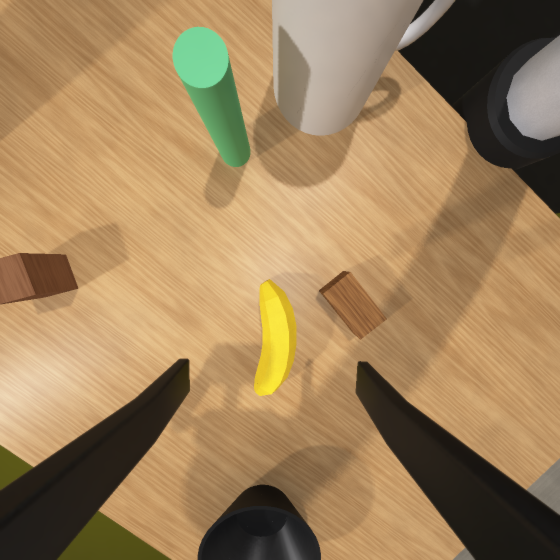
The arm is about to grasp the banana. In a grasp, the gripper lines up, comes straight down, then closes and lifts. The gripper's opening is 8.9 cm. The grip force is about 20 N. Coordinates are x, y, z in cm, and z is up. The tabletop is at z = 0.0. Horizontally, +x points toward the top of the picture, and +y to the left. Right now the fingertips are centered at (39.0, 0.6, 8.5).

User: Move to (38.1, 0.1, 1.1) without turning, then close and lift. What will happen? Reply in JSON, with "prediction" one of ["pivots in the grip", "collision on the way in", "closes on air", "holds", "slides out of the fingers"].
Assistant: {"prediction": "holds"}
